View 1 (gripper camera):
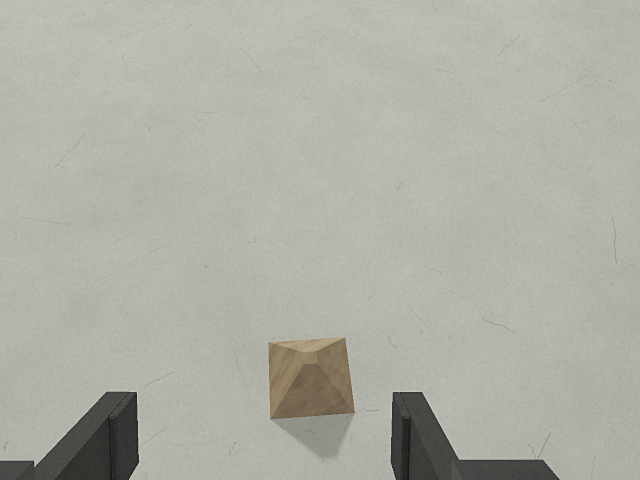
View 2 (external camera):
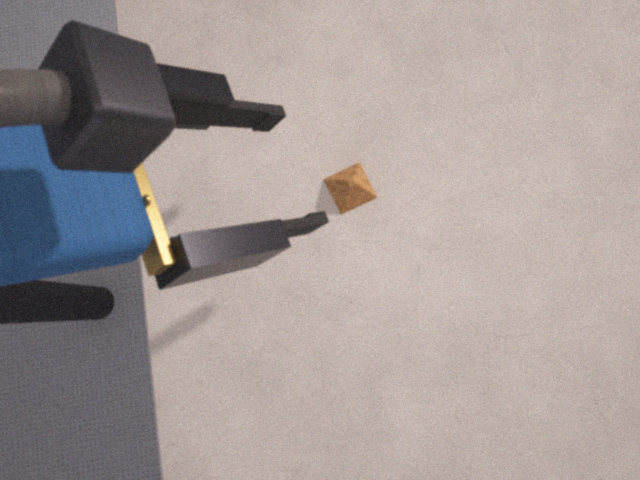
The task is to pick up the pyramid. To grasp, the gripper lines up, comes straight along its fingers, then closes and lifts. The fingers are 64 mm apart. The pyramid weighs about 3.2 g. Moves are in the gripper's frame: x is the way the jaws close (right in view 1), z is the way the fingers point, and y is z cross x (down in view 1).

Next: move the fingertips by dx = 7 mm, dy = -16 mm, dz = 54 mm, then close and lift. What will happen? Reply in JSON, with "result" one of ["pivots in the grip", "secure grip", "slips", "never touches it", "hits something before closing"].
{"result": "never touches it"}
